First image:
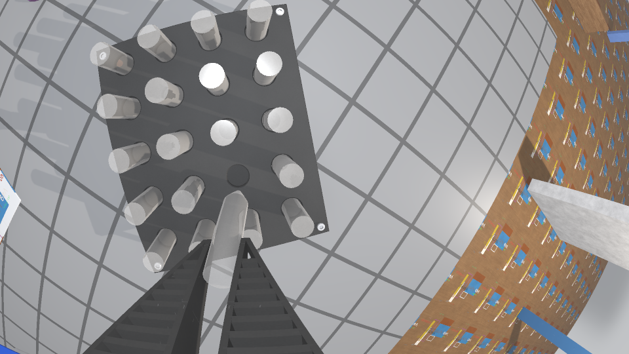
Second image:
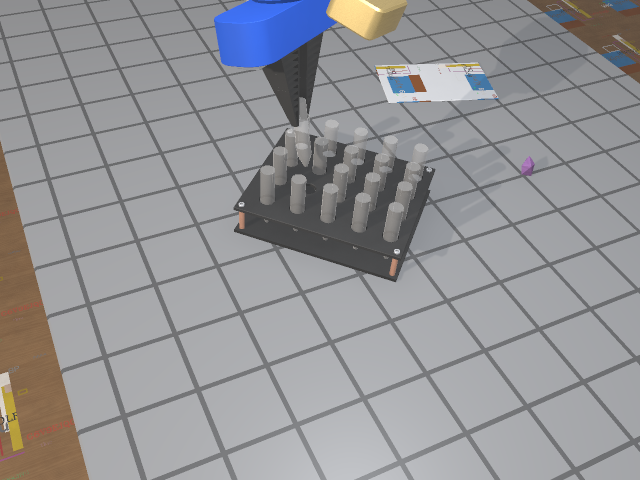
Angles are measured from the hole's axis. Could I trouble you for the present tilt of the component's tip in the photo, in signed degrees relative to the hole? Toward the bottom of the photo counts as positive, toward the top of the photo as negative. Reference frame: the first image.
-15°
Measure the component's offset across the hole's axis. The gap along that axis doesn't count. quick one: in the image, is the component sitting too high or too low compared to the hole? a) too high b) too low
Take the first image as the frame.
b
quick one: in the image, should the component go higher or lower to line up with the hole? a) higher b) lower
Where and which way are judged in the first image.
a
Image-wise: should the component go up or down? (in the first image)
Up
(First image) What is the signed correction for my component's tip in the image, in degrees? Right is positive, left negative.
-7°
